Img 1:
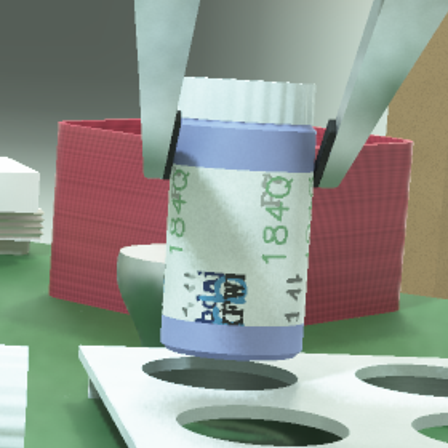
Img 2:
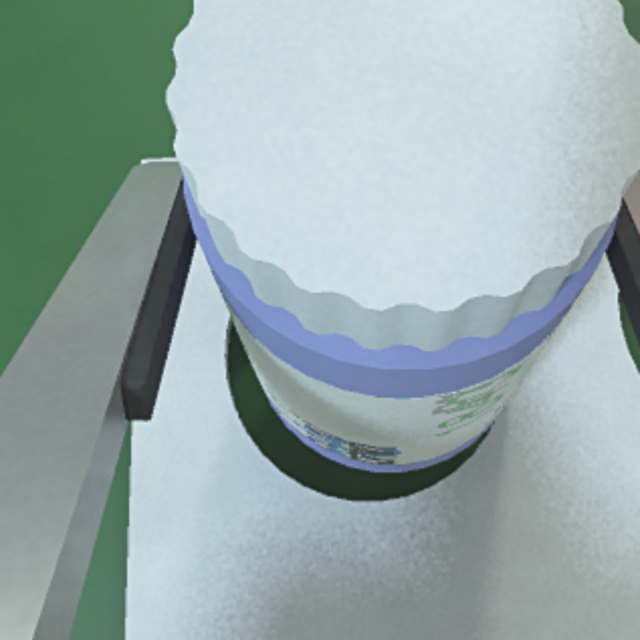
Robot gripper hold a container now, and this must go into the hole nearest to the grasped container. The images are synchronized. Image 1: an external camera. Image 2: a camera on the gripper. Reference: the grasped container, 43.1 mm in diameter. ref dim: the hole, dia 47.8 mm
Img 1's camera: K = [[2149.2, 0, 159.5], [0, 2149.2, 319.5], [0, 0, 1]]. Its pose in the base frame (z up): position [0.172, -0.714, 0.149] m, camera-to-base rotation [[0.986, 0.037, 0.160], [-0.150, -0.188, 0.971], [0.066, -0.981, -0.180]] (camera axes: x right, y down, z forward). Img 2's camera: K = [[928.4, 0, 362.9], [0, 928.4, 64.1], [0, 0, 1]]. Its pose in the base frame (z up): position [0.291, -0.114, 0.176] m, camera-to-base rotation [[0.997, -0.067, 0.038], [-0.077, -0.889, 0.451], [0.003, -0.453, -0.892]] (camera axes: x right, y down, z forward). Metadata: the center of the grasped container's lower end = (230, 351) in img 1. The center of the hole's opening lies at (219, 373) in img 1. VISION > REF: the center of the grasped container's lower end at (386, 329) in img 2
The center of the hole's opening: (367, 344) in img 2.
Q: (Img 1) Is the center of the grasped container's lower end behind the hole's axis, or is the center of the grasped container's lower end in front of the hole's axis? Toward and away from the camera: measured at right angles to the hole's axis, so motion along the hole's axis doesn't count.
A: behind

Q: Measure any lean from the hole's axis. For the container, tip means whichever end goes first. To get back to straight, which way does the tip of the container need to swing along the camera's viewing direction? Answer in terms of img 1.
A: Away from the camera

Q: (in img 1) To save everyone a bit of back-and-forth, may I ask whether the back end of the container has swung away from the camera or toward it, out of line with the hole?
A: Away

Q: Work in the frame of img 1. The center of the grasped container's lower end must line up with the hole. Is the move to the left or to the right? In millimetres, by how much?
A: left, 2.9 mm

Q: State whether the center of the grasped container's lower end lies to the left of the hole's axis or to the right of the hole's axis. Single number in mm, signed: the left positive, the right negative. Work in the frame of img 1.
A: -2.9

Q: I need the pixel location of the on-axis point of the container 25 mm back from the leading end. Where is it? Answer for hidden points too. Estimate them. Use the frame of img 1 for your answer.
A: (235, 269)

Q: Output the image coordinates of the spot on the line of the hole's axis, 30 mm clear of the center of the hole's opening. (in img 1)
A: (226, 275)

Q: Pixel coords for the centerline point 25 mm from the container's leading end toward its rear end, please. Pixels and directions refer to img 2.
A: (390, 281)

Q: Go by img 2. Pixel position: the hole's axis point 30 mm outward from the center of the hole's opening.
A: (369, 304)

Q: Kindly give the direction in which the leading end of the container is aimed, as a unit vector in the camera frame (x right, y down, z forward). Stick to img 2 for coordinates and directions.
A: [0.00, 0.51, 0.86]

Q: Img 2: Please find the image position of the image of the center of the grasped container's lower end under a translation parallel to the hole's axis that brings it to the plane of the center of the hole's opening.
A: (385, 337)

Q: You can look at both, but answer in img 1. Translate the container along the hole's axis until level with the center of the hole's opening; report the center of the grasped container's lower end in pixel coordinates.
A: (229, 372)
